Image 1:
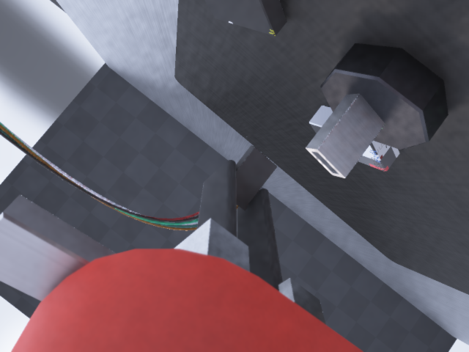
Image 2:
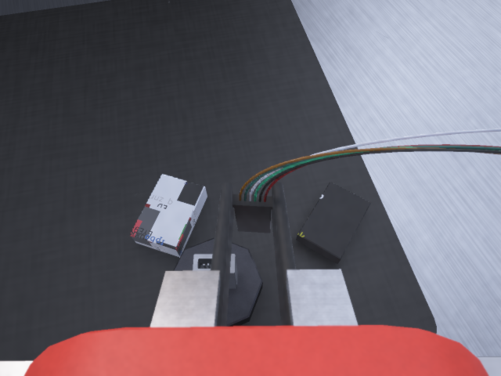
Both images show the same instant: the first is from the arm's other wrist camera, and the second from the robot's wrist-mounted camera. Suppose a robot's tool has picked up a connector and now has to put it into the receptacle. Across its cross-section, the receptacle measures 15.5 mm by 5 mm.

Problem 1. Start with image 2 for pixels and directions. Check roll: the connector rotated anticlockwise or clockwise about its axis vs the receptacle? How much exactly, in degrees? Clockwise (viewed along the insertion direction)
Clockwise, 5 degrees
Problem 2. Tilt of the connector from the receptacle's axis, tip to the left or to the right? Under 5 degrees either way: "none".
none
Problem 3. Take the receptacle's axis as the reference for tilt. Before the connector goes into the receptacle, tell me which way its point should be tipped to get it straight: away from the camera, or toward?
Away
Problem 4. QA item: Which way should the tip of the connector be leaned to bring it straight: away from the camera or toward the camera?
The tip should be leaned 4° away from the camera.
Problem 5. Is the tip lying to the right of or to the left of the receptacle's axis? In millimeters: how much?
Right, 21 mm
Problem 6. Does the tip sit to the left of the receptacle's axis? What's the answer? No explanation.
No
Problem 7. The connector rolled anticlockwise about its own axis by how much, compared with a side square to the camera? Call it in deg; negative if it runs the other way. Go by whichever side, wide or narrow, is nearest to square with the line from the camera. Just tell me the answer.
-8
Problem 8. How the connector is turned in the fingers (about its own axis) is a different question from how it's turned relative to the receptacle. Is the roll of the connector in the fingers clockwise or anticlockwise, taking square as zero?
Clockwise
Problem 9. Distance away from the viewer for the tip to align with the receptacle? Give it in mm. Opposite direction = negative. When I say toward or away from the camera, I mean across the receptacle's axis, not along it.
-9
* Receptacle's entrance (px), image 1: (325, 163)
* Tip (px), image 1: (264, 155)
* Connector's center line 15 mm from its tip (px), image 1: (243, 182)
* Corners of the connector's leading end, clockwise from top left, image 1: (250, 144), (255, 146), (277, 166), (273, 164)
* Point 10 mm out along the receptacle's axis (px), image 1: (311, 181)
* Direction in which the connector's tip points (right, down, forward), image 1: [0.61, -0.79, 0.02]
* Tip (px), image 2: (254, 228)
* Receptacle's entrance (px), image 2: (214, 263)
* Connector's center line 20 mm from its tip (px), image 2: (252, 206)
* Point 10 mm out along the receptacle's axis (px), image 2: (211, 256)
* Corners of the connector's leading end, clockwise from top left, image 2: (238, 222), (270, 224), (270, 233), (237, 231)
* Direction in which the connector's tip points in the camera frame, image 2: [0.04, 0.55, 0.84]
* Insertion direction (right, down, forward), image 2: [0.01, 0.49, 0.87]
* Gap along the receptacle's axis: 13 mm
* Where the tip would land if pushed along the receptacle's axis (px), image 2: (254, 238)
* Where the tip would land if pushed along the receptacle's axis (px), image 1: (282, 132)
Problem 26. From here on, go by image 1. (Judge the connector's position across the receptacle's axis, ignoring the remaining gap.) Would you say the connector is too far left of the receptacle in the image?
Yes
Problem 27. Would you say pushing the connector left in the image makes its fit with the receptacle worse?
Yes
